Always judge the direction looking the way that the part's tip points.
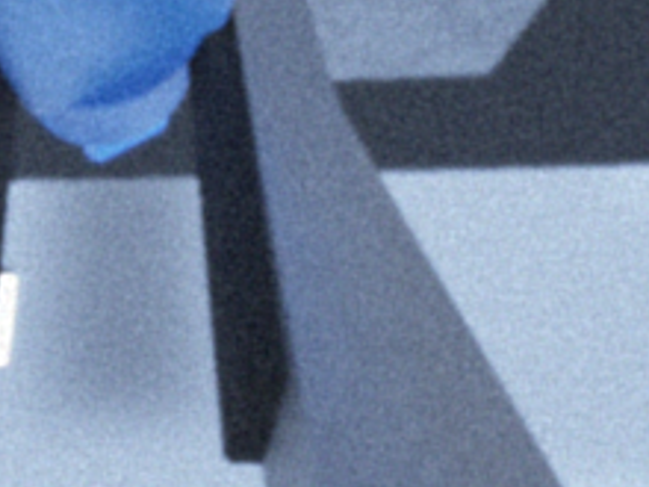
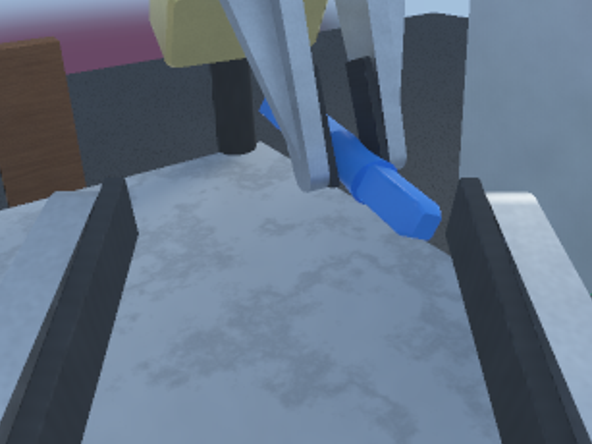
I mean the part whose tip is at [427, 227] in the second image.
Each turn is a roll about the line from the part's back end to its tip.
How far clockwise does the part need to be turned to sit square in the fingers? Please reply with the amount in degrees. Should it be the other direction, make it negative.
27

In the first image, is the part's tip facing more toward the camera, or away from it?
away

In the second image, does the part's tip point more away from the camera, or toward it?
toward
